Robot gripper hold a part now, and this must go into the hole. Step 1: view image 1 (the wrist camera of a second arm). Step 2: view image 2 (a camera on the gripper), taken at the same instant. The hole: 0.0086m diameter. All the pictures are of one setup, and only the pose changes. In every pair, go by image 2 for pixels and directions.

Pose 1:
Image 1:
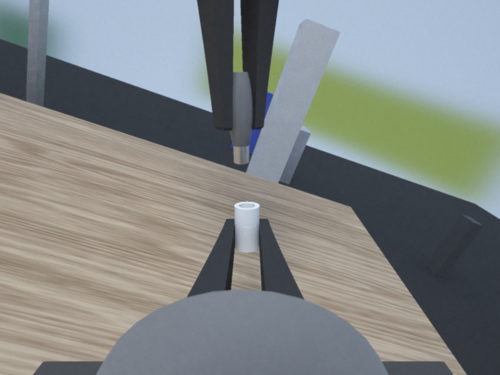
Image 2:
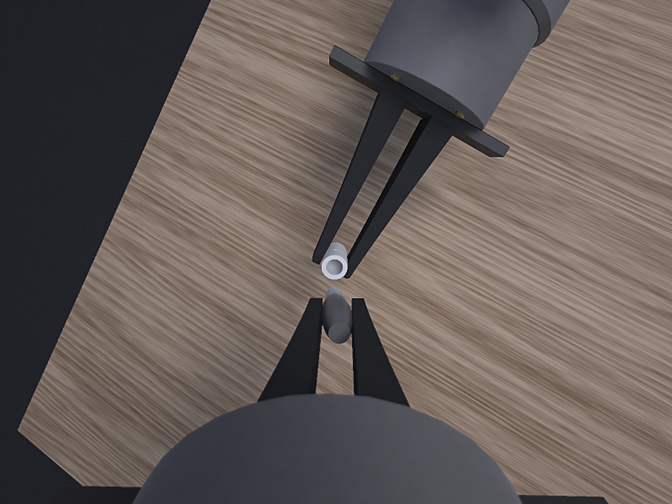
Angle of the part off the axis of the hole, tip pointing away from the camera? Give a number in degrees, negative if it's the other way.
+7
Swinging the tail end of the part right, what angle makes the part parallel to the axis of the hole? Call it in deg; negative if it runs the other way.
-4
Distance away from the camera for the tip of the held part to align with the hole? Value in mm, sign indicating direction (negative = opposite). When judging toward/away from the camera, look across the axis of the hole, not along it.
-6.1
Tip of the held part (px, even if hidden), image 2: (333, 295)
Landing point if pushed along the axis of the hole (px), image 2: (334, 278)
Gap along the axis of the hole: 22.0 mm

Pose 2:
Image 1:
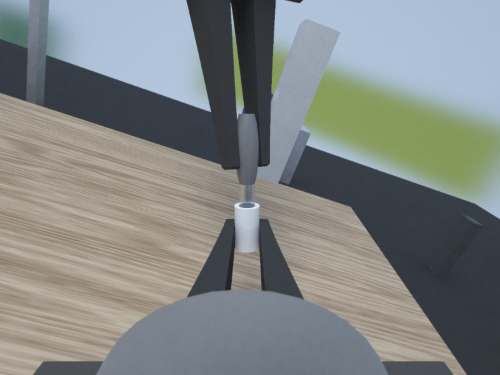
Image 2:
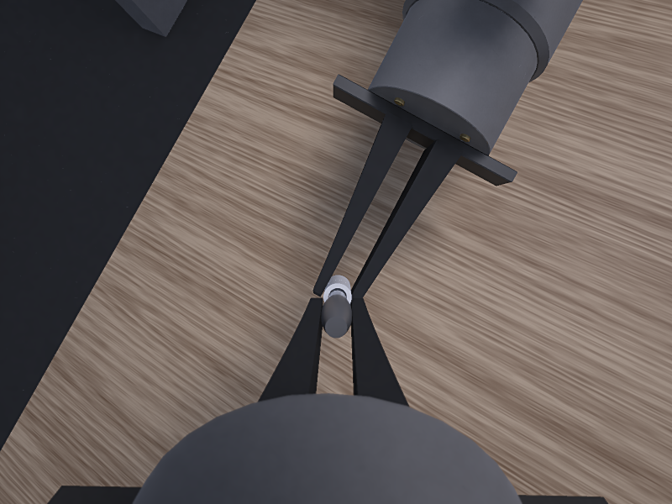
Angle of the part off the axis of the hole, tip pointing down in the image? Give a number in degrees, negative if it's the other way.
0
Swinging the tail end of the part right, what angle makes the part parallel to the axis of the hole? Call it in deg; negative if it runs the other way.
0
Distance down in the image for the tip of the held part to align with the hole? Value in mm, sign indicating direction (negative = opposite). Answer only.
0.0
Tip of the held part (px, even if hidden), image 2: (337, 298)
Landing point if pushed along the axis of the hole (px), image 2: (337, 297)
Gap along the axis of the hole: 2.9 mm
